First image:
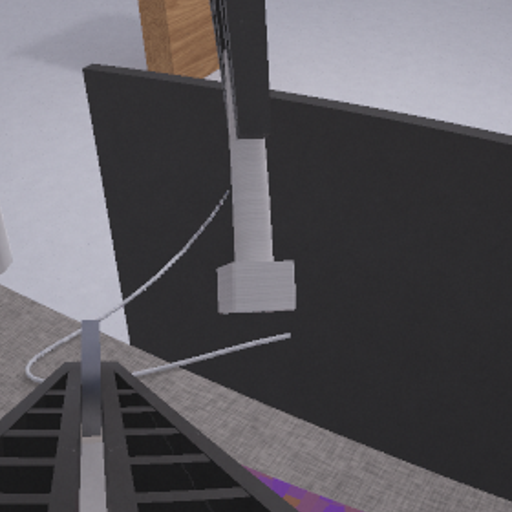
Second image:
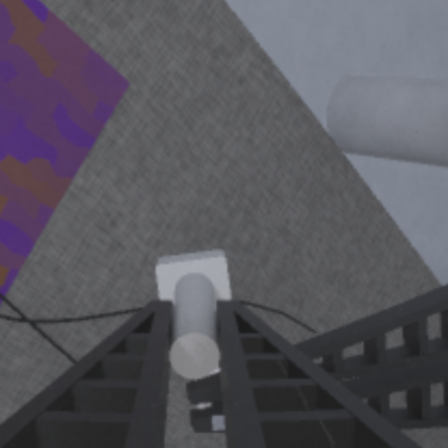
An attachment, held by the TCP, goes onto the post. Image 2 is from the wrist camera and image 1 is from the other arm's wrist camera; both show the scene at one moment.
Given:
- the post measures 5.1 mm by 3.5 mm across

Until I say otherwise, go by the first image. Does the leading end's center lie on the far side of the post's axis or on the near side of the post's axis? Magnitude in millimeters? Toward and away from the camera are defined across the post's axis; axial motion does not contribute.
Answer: Far side, 7.2 mm
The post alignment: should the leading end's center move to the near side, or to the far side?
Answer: Near side
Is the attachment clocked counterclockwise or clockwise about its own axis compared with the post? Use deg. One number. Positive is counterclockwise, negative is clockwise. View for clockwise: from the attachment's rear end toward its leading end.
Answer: 2
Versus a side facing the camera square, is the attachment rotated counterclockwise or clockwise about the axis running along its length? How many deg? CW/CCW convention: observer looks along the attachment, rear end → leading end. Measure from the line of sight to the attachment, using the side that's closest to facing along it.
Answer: Counterclockwise, 16 deg
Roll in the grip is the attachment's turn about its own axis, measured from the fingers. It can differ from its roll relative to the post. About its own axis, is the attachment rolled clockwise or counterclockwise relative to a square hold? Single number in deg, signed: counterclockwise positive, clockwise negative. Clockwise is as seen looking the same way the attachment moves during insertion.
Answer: 7
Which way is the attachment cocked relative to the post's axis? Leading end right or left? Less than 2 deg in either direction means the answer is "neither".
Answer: neither
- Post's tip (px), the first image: (90, 319)
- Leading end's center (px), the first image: (255, 311)
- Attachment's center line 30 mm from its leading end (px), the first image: (248, 163)
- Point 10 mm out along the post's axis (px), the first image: (89, 267)
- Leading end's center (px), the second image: (194, 281)
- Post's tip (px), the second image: (224, 422)
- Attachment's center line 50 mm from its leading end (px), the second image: (194, 347)
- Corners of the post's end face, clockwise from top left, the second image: (211, 416), (234, 413), (236, 428), (213, 430)
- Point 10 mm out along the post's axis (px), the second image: (225, 439)
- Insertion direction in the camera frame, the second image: [-0.01, -0.02, 1.00]
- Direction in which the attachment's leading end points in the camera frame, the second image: [-0.01, -0.02, 1.00]
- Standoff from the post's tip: 0.7 mm
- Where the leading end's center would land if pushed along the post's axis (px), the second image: (194, 281)
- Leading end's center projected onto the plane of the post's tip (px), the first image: (255, 315)
